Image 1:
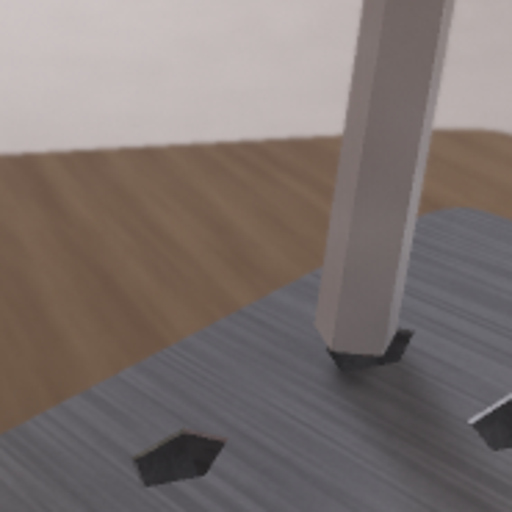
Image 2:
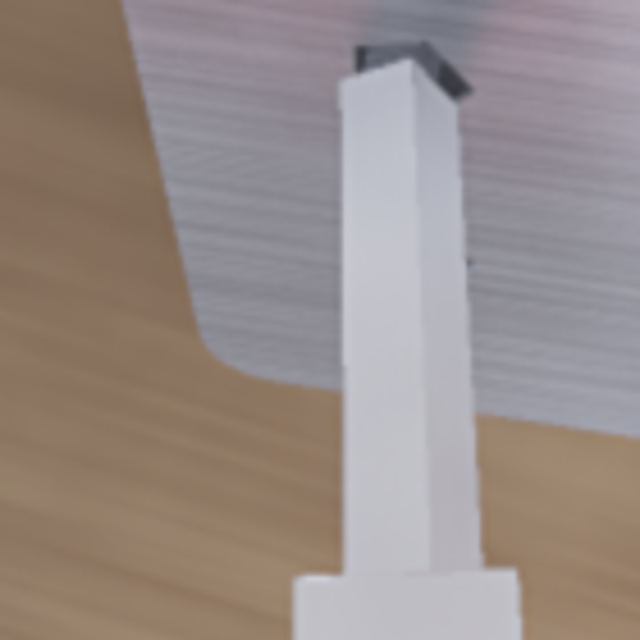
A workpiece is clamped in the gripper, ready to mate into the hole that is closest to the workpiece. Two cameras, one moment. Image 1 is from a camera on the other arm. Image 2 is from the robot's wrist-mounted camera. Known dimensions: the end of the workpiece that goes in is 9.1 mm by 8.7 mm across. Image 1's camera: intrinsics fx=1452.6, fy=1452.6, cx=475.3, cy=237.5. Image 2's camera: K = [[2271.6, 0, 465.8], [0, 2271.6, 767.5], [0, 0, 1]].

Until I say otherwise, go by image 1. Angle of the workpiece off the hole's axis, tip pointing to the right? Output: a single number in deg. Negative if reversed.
-20
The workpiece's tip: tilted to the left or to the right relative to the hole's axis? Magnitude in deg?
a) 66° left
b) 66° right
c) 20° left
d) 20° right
c
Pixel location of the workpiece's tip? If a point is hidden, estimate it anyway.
(355, 337)
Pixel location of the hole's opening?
(370, 347)
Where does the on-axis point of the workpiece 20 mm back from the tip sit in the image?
(382, 172)
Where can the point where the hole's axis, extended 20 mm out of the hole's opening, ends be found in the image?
(330, 185)
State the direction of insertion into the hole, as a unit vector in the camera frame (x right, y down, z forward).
[0.18, 0.88, 0.44]
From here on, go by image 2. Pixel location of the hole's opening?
(406, 81)
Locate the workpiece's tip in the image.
(394, 106)
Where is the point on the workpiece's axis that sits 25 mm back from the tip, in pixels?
(400, 334)
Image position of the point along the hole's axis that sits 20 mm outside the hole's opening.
(356, 306)
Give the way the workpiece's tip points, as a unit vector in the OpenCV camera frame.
[-0.04, -0.81, 0.58]
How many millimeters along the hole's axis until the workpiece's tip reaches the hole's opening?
1.6 mm
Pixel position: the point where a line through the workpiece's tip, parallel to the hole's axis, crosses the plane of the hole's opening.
(397, 89)
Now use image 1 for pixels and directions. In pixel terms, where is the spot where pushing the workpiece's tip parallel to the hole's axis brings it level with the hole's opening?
(358, 349)
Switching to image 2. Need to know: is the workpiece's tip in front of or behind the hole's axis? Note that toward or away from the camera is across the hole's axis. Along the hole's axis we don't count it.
Behind
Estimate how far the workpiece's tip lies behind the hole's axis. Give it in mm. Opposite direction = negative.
1.3
